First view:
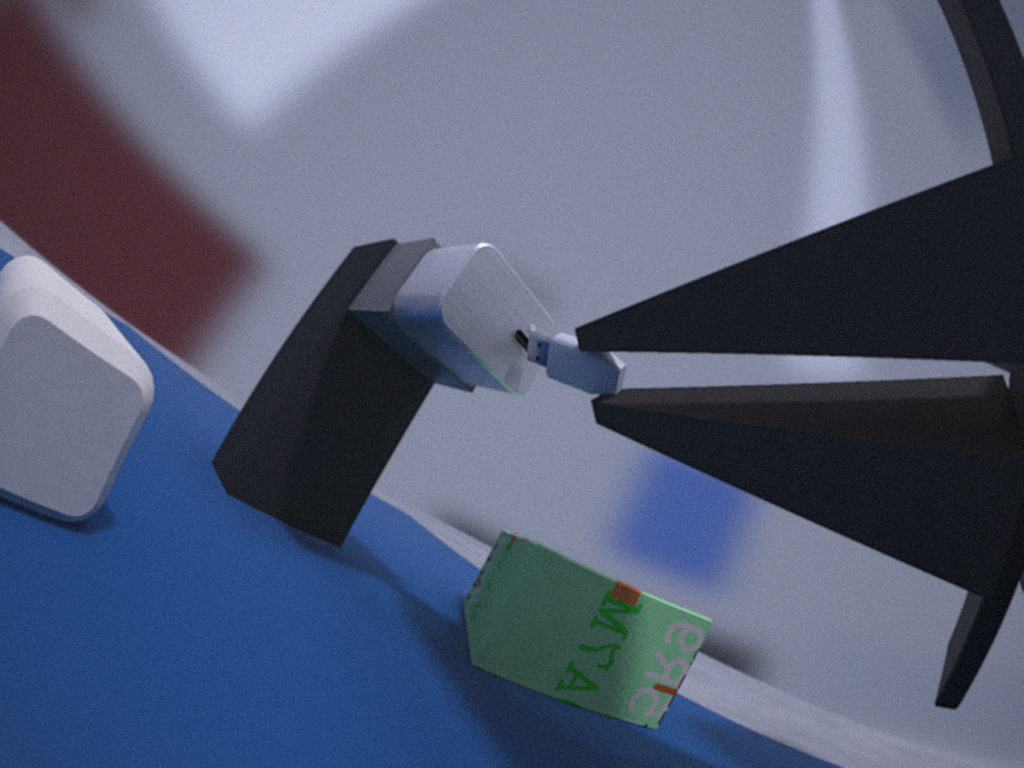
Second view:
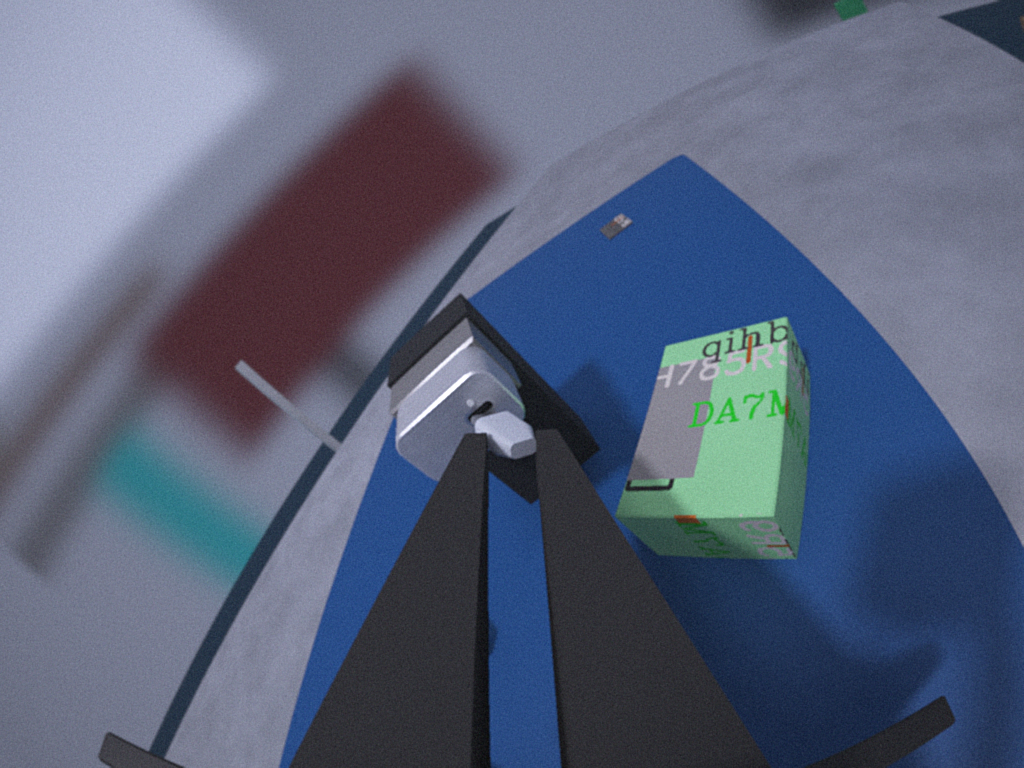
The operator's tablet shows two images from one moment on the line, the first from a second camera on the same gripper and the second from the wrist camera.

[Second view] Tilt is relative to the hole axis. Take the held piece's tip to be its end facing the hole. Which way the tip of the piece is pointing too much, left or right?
It points too much to the left.
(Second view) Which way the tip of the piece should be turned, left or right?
It should be turned to the right.
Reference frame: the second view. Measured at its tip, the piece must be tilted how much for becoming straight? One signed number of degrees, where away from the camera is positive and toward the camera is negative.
-7°
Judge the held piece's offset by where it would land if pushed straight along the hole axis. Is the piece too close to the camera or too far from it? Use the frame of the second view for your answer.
Too far
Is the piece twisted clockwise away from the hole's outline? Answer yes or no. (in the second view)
Yes
